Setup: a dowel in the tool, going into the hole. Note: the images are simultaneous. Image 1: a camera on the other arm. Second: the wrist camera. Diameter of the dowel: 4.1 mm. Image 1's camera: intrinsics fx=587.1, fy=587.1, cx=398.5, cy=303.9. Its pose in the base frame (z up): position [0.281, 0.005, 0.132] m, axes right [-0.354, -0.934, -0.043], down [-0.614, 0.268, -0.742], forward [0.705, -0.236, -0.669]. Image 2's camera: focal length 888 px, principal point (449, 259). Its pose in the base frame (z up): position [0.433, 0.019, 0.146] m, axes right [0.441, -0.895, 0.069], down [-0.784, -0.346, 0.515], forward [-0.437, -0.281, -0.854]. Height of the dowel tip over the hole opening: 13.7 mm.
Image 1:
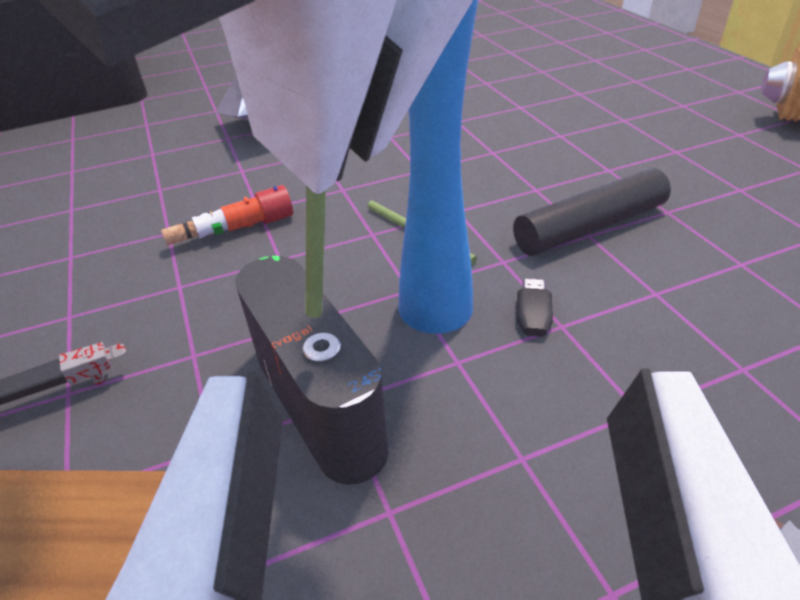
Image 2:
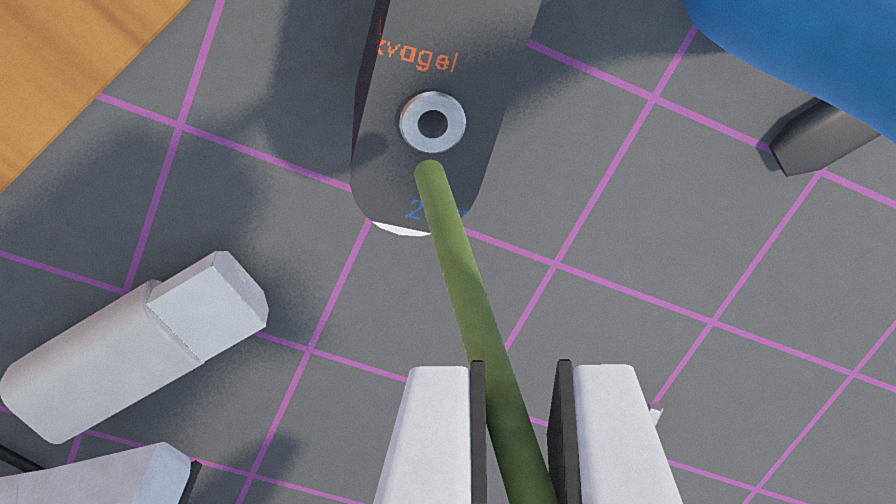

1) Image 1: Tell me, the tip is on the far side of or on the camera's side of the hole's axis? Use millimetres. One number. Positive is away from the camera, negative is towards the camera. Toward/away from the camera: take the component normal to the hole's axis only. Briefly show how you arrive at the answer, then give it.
Image 1: tip at (313, 312), hole at (321, 345)
Image 2: tip at (428, 172), hole at (432, 124)
Let g be the gap along the axis, d the offset away from image 1's camera, and s the offset to the right in image 1
s ≈ -0.3 mm
In image 1 it looks 8.3 mm out along the axis: 0.71 g + 0.71 d = 8.3
In image 2 it looks 6.4 mm out along the axis: 0.38 g - 0.7 d + 0.6 s = 6.4
Solving: g = 13.7 mm, d = -2.0 mm
Answer: -2.0
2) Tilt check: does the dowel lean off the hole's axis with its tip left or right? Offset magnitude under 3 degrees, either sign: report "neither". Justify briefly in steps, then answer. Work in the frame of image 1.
Tip at (313, 312)
30 mm back along its center line: (315, 206)
If it were straight, that would be at (293, 206)
The difference has a component of 21.9 px right
At about 4.81 px/mm, that's 21.9 / 4.81 = 4.6 mm
Its rear end leans asin(4.6 / 30) = 9° that way, so its tip points left
Answer: left
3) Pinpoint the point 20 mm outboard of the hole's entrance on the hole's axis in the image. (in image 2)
(441, 183)
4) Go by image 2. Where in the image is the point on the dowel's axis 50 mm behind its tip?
(517, 450)
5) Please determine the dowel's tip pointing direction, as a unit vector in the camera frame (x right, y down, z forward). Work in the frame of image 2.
[-0.18, -0.59, 0.78]
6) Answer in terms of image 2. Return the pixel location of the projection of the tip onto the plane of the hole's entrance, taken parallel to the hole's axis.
(424, 133)
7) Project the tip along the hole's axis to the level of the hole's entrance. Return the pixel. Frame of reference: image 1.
(321, 350)
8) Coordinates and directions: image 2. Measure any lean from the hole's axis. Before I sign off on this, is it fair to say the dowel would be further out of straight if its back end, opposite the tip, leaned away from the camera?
Yes
